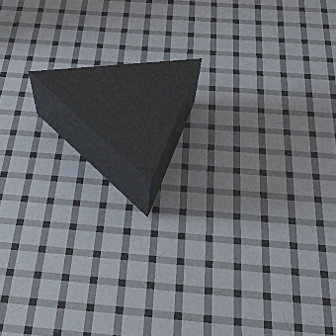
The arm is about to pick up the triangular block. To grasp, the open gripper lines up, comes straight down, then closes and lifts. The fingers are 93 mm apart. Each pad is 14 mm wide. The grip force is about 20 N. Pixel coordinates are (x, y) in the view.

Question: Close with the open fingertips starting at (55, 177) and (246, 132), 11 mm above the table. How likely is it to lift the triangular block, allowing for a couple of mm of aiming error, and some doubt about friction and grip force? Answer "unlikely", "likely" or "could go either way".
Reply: could go either way
